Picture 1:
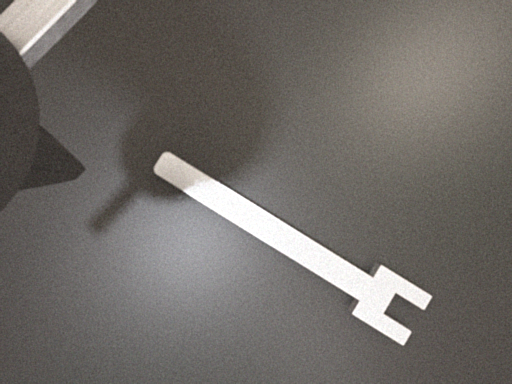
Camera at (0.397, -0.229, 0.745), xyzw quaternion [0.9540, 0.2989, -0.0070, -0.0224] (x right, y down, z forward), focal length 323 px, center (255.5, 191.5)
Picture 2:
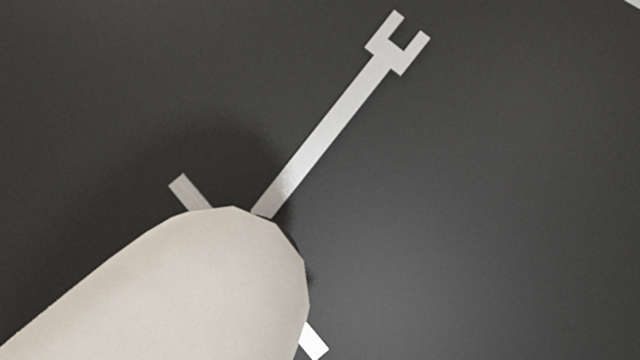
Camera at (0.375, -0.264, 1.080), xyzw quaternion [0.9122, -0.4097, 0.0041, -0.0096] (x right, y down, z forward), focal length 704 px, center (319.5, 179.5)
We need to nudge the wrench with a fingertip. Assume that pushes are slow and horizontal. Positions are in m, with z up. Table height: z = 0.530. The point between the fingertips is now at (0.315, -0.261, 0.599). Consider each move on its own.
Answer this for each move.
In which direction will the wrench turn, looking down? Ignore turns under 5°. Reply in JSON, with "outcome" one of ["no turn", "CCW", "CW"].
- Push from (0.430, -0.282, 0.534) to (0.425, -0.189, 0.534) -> {"outcome": "CW"}
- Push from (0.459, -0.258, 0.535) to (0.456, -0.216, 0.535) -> {"outcome": "CCW"}
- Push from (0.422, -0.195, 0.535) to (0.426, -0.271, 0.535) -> {"outcome": "CCW"}
